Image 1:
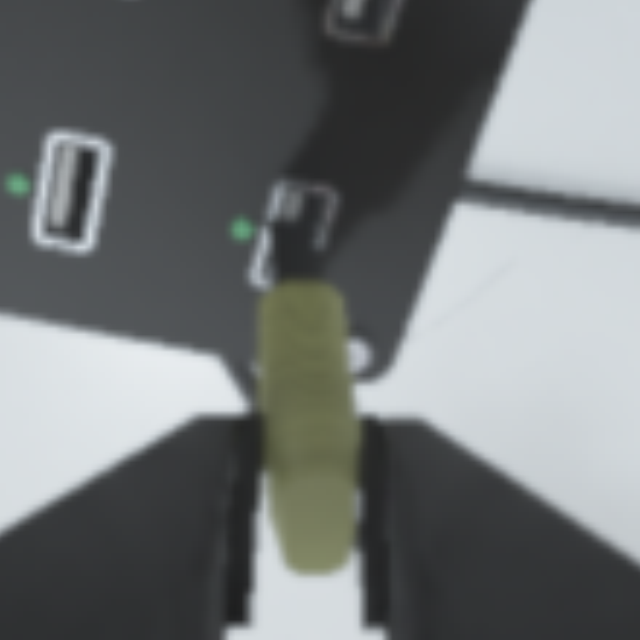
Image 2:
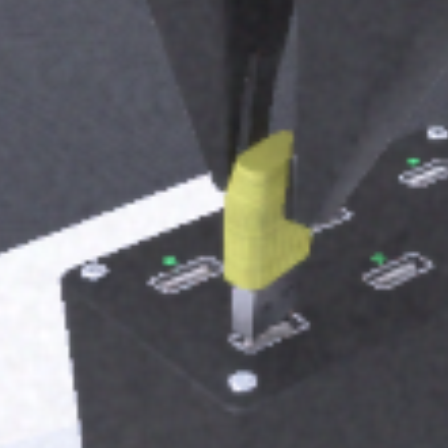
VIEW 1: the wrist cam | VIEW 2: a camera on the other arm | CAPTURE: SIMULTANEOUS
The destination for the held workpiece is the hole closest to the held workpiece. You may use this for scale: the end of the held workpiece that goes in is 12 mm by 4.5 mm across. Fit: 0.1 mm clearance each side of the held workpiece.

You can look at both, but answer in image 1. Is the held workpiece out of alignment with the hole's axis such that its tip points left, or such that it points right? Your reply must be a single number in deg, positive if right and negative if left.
-5.6
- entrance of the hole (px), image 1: (293, 238)
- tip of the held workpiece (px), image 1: (290, 263)
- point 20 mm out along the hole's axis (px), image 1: (287, 374)
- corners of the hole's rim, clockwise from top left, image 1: (284, 184), (332, 194), (302, 289), (256, 280)
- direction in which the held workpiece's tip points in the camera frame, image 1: [-0.10, -0.68, 0.72]
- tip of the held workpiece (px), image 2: (264, 319)
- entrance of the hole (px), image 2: (269, 332)
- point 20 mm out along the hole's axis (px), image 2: (266, 231)
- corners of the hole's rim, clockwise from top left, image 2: (231, 339), (288, 312), (306, 325), (249, 352)
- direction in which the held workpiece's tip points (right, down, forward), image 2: [-0.16, 0.71, 0.69]
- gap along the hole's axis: 2.9 mm
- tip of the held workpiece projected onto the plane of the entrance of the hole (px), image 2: (264, 334)
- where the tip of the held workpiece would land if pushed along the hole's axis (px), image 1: (291, 245)
